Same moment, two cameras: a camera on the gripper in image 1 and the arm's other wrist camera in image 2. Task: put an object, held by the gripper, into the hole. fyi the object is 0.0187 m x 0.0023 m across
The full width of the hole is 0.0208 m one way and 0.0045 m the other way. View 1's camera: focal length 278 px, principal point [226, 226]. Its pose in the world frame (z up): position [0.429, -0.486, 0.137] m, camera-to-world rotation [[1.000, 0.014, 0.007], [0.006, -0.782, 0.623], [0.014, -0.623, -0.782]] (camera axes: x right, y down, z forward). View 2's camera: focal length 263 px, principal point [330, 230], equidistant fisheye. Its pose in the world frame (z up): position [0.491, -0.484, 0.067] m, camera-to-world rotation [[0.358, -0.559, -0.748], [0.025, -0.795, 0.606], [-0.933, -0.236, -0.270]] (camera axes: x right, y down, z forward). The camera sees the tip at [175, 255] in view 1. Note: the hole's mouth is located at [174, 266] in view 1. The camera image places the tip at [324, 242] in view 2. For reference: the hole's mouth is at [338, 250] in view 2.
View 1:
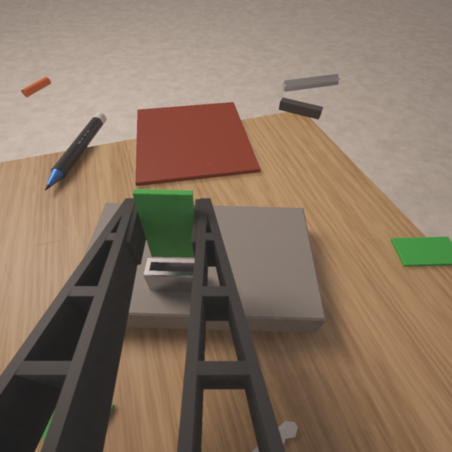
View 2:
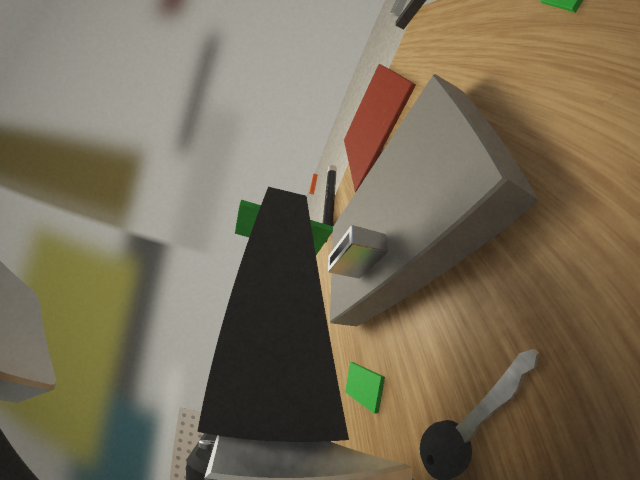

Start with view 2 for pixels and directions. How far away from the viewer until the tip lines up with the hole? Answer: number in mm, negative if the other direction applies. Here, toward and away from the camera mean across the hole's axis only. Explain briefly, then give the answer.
View 2: tip at [324, 242], hole at [338, 250]
View 1: tip at [175, 255], hole at [174, 266]
Let g be the gap along the axis, d the offset away from view 2's camera, and s the offset downward in view 2
s ≈ -1.9 mm
In view 2 it looks 6.3 mm out along the axis: 0.95 g + 0.32 d = 6.3
In view 1 it looks 1.5 mm across the axis (right is positive): -0.58 d - 0.82 s = 1.5
Solving: g = 6.6 mm, d = 0.1 mm
Answer: -0.1
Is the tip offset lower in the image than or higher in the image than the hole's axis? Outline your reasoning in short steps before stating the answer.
Tip at [324, 242], hole at [338, 250]
Gap along the axis ≈ 6.7 mm
Pushed straight in, it lands at [339, 245]
Its miss has a component of 4.6 px toward the top of the picture
Scale that way ≈ 2.46 px/mm
Offset = 4.6 / 2.46 = 1.9 mm
Answer: higher
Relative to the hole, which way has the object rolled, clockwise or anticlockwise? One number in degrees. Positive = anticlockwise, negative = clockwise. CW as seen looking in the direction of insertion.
1
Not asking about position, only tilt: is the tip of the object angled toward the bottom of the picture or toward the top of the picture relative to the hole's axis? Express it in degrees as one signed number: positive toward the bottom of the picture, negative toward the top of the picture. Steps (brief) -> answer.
Tip at [324, 242]
30 mm back along its center line: [250, 221]
If it were straight, that would be at [250, 224]
The difference has a component of 2.7 px toward the top of the picture
At about 2.63 px/mm, that's 2.7 / 2.63 = 1.0 mm
Its tail end leans asin(1.0 / 30) = 2° that way, so its tip points toward the bottom of the picture
Answer: 2
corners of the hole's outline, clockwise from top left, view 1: [150, 261], [199, 263], [198, 272], [148, 270]
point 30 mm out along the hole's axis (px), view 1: [162, 222]
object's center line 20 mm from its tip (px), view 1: [168, 223]
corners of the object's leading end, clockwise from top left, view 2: [333, 226], [333, 231], [316, 255], [316, 251]
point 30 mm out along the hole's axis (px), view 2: [265, 232]
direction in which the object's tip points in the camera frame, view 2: [0.93, 0.27, 0.26]
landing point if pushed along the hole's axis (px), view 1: [177, 263]
